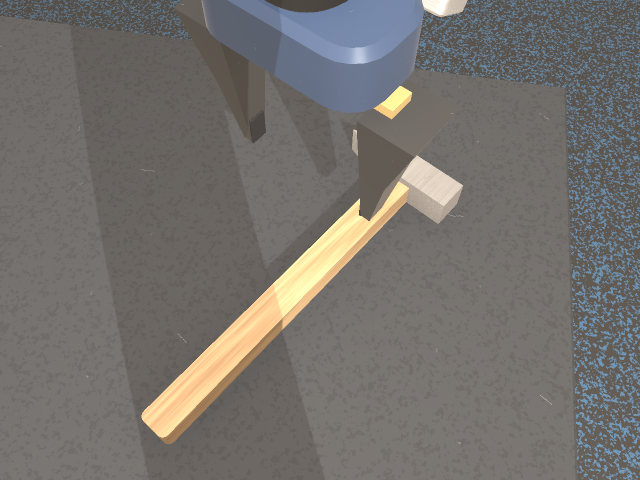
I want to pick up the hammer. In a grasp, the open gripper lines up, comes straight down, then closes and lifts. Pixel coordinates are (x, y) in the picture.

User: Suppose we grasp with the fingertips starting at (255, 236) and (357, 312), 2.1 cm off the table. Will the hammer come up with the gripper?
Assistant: No
